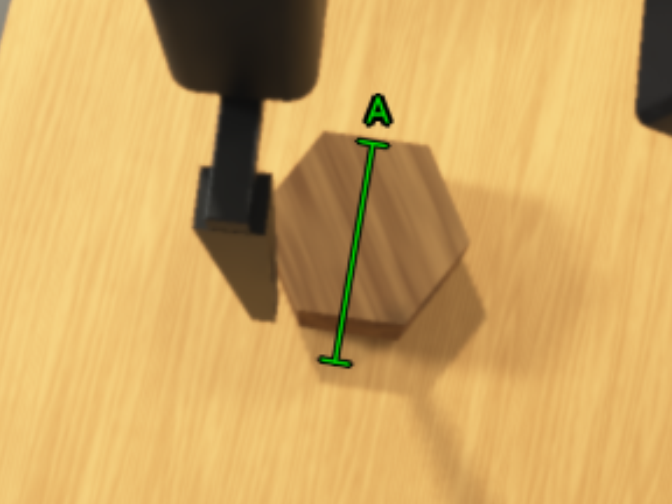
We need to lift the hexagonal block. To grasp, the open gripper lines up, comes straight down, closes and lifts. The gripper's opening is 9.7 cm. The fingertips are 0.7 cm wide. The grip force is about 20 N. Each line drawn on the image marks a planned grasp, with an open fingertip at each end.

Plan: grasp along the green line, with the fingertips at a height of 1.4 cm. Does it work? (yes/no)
yes
